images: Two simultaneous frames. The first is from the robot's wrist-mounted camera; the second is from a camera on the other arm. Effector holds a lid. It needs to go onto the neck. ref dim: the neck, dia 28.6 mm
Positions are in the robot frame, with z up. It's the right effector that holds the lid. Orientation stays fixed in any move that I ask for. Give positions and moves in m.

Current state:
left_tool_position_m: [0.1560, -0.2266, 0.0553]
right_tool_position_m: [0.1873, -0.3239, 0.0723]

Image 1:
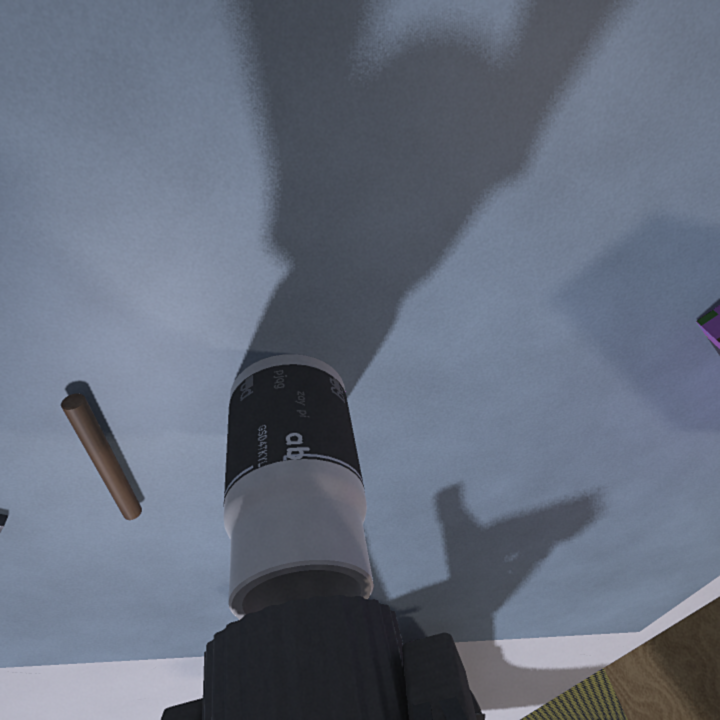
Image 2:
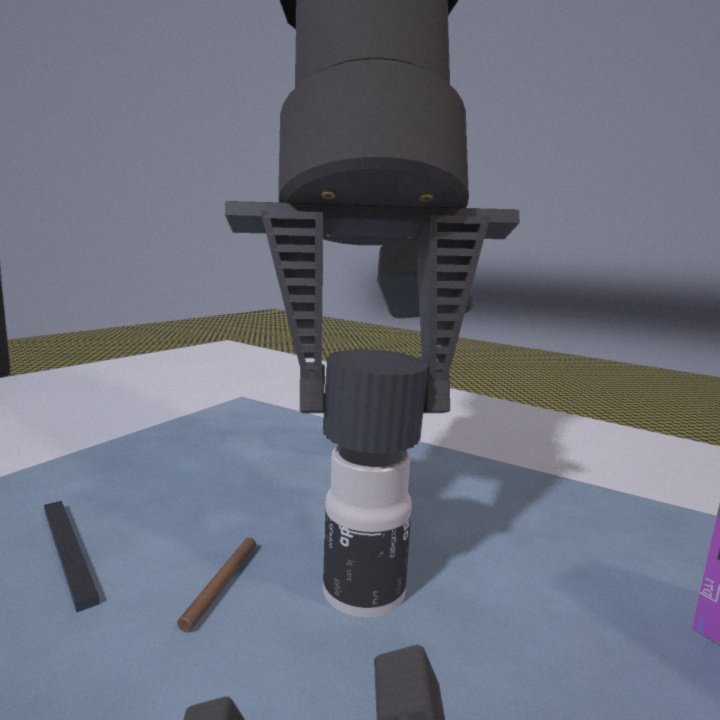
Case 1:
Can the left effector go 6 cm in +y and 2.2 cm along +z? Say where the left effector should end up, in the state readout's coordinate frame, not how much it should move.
[0.1560, -0.1666, 0.0773]
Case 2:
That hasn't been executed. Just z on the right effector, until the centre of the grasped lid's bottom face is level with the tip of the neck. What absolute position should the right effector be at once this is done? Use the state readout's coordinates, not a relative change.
[0.1873, -0.3239, 0.0646]
